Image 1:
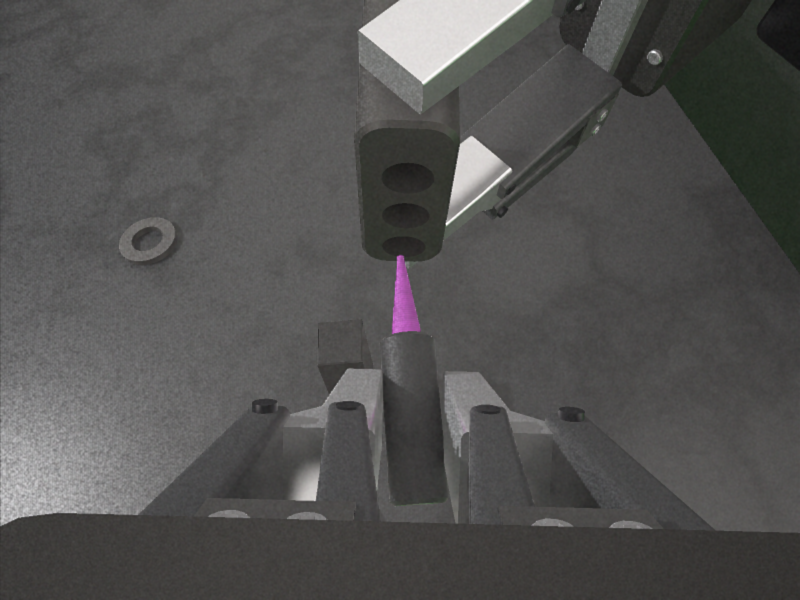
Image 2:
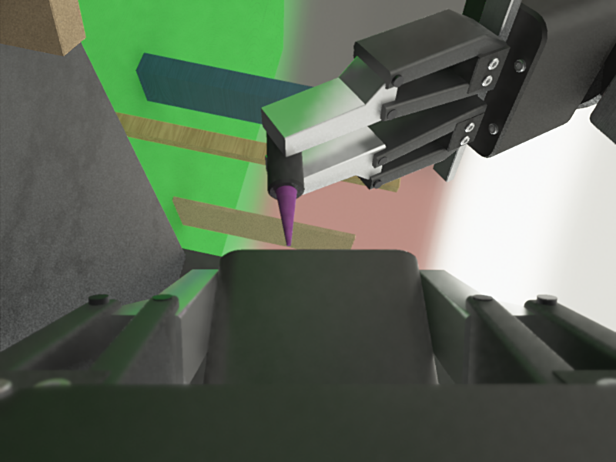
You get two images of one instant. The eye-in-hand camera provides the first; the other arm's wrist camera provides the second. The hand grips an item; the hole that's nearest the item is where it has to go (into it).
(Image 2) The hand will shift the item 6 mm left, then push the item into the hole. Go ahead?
Not yet. That move goes the wrong way. Swing the item's back end 3.7° right and 5.4° away from the camera, pivoting on its leading end. Shift the item 6 mm right. Then guide it straight in.
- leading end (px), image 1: (400, 256)
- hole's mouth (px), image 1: (405, 216)
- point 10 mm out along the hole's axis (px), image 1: (404, 248)
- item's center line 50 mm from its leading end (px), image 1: (414, 443)
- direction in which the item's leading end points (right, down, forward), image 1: [-0.07, -0.94, 0.34]
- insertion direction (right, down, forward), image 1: [0.02, -0.92, 0.40]
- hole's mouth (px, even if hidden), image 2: (304, 266)
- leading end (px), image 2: (288, 245)
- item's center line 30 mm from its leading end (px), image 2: (285, 177)
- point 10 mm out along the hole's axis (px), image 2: (304, 242)
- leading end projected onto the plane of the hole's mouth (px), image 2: (288, 268)
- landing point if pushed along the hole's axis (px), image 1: (401, 226)
